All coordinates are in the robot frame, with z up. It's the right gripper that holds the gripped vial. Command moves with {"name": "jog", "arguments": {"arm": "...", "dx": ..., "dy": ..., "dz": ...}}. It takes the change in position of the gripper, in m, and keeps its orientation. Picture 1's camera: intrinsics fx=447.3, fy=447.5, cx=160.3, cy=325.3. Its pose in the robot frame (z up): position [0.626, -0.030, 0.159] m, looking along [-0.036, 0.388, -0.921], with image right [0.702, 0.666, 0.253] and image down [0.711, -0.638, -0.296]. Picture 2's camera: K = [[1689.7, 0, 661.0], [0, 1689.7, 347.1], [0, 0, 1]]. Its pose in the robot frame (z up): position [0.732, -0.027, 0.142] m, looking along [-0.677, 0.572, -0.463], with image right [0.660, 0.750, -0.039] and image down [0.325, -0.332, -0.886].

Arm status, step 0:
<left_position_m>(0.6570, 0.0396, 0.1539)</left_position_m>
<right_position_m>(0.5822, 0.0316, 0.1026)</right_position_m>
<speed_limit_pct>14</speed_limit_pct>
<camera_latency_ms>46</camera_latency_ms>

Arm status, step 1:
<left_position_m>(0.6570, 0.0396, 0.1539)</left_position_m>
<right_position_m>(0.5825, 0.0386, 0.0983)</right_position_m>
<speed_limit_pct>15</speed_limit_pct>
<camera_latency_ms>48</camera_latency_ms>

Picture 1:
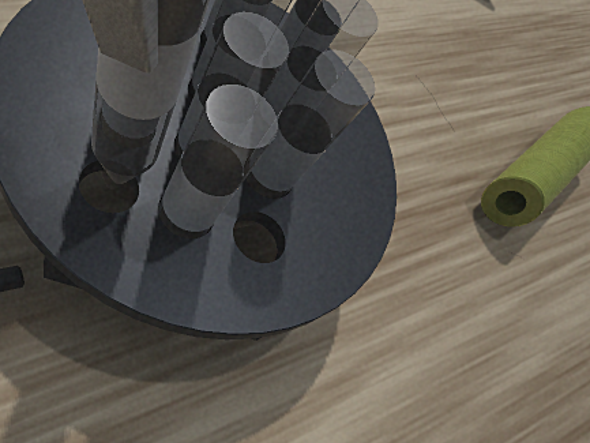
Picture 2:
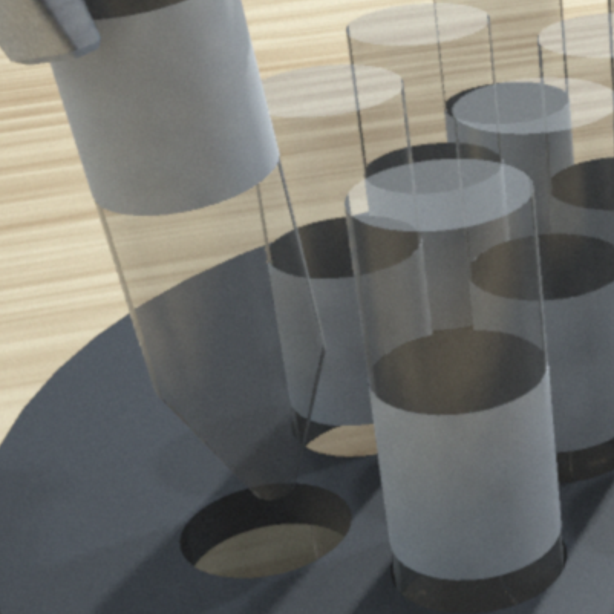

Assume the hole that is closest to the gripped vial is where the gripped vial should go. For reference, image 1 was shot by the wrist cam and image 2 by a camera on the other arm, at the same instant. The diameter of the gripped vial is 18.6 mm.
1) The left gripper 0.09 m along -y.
{"name": "jog", "arguments": {"arm": "left", "dx": 0.0000, "dy": -0.0900, "dz": 0.0000}}
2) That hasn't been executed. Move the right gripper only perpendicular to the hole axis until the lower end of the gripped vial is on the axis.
{"name": "jog", "arguments": {"arm": "right", "dx": -0.0020, "dy": -0.0010, "dz": 0.0000}}
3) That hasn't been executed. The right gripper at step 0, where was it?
(0.5822, 0.0316, 0.1026)
